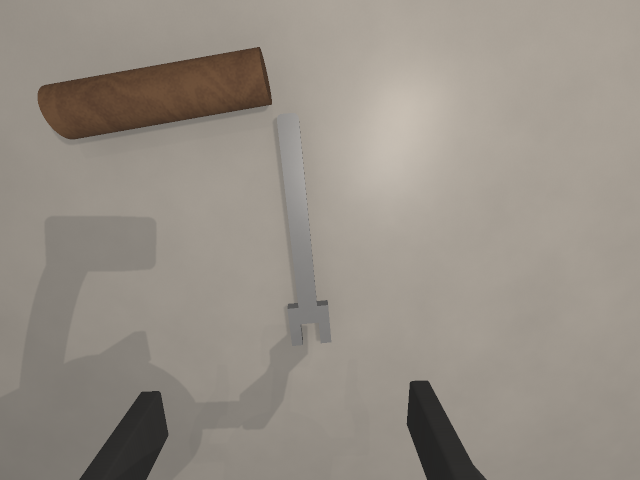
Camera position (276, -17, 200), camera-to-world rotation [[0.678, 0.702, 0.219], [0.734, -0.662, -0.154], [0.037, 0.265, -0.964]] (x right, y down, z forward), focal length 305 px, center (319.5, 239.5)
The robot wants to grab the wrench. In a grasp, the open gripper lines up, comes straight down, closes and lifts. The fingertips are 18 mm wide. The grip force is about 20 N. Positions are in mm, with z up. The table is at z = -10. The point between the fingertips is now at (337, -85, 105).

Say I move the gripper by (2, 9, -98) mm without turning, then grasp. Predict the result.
The fingers miss it, and close on air.

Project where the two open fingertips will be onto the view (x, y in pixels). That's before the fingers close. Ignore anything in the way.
(241, 290) and (374, 285)

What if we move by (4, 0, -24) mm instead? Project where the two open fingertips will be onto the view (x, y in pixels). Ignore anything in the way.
(196, 373) and (395, 366)

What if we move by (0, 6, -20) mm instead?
(195, 367) and (403, 359)

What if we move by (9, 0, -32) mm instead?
(210, 370) and (399, 363)

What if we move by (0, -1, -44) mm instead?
(203, 344) and (379, 338)

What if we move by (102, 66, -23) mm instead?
(442, 417) and (625, 409)

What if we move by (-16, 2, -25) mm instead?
(166, 344) and (372, 336)

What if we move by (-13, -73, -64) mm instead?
(116, 383) and (268, 378)
